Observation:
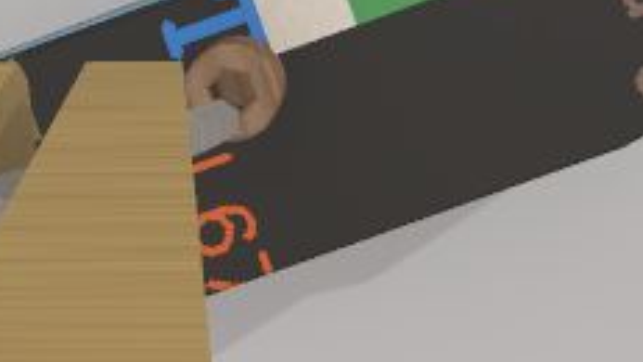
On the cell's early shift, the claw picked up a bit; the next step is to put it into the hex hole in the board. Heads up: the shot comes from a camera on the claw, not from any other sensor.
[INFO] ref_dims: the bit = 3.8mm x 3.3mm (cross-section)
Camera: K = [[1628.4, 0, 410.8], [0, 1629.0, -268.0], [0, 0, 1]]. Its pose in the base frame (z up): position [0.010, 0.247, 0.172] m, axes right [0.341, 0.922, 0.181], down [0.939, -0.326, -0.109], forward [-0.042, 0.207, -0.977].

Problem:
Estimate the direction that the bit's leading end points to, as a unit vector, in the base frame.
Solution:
[0.13, 0.23, -0.96]
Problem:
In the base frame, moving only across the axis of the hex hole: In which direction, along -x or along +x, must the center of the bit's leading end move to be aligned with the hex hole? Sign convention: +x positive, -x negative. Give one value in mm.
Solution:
-0.9
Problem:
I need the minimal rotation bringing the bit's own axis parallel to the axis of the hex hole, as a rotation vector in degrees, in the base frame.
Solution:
[0, 7, 2]
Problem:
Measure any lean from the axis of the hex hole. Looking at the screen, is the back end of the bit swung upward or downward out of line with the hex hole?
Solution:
upward
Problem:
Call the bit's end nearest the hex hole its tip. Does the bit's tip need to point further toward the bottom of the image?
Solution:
No
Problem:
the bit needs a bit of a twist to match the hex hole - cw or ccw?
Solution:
ccw
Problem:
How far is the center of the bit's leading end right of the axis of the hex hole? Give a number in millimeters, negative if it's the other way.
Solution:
0.3
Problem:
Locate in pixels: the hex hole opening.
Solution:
(230, 93)
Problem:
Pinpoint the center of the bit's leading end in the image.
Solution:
(220, 121)
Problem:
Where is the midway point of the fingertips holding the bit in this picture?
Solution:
(69, 162)
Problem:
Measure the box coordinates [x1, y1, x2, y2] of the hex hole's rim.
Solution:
[208, 71, 252, 115]
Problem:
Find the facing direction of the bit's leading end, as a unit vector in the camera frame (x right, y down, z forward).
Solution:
[0.08, 0.15, 0.98]
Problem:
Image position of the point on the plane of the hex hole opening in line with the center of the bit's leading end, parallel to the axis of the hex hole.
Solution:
(233, 103)
